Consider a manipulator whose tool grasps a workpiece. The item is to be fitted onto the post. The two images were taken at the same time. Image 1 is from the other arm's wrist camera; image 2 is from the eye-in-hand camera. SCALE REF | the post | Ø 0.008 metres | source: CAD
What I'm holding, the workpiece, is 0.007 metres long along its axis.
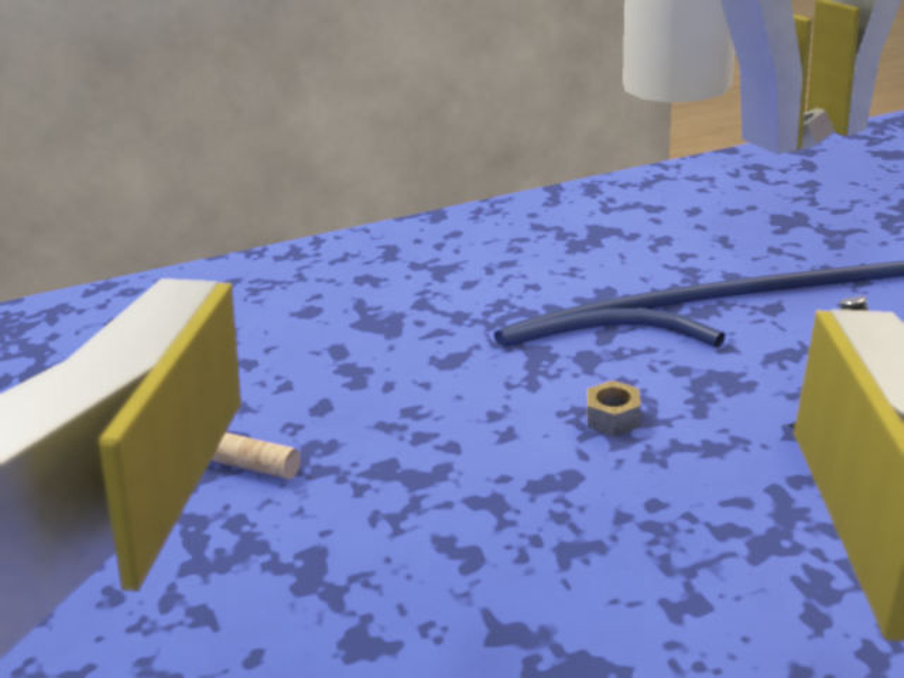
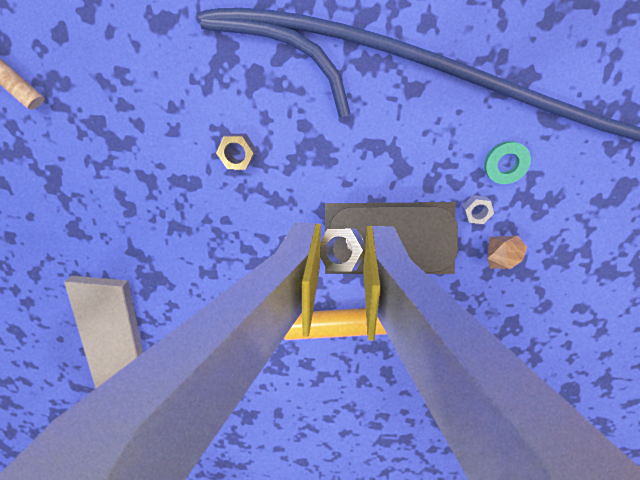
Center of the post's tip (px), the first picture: (852, 299)
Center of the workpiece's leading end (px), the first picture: (809, 142)
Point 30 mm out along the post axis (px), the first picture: (833, 196)
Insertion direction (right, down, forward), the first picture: [0.24, 0.96, 0.16]
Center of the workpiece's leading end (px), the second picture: (345, 249)
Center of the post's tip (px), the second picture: (355, 242)
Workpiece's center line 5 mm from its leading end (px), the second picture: (340, 249)
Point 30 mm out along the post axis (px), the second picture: (357, 247)
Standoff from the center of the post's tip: 46 mm
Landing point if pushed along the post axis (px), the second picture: (345, 241)
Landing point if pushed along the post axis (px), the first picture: (839, 303)

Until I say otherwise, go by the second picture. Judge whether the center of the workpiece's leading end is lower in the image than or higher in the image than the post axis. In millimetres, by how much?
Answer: 0 mm

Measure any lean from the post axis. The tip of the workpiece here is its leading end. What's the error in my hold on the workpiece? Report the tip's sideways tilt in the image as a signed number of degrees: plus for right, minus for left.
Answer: 17.3°

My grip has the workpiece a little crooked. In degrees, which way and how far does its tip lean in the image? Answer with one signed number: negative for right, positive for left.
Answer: -17.3°

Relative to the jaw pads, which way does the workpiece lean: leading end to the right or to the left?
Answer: Right

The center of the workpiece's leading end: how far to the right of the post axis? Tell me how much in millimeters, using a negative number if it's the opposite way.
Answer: -4

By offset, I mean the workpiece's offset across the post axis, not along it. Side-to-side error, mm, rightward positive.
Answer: -4 mm

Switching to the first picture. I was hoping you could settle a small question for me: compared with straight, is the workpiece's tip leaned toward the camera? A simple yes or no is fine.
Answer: No

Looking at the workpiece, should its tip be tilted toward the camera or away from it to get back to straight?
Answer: toward
